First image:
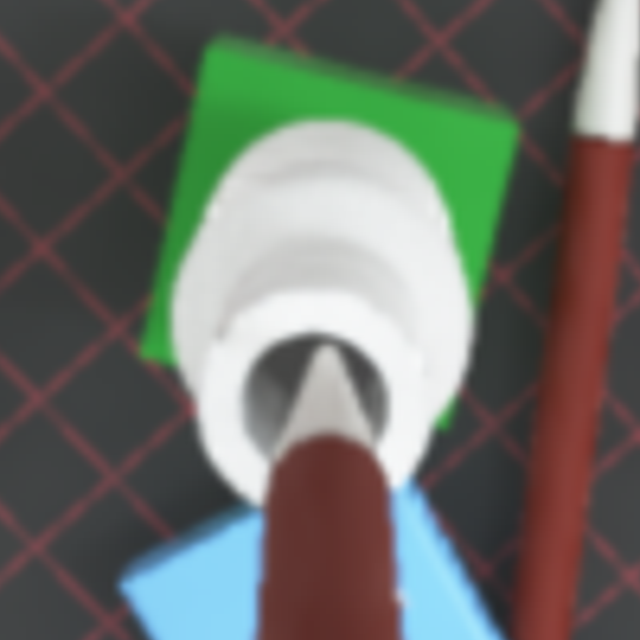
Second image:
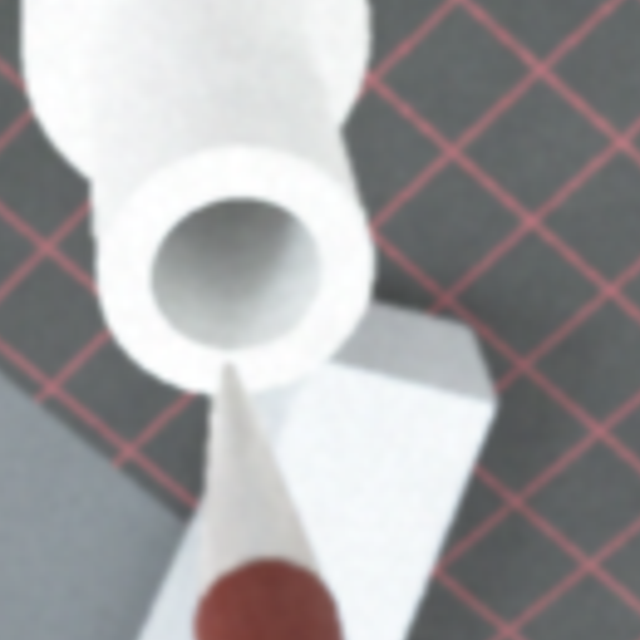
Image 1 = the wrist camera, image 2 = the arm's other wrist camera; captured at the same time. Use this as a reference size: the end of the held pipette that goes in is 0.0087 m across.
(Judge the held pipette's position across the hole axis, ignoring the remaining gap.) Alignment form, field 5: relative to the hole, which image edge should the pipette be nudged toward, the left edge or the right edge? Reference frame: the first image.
Left edge
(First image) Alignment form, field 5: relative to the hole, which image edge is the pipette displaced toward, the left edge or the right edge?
Right edge
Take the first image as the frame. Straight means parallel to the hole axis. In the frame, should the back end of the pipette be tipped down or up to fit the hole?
up
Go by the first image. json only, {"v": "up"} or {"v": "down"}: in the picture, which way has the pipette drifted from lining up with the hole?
{"v": "up"}
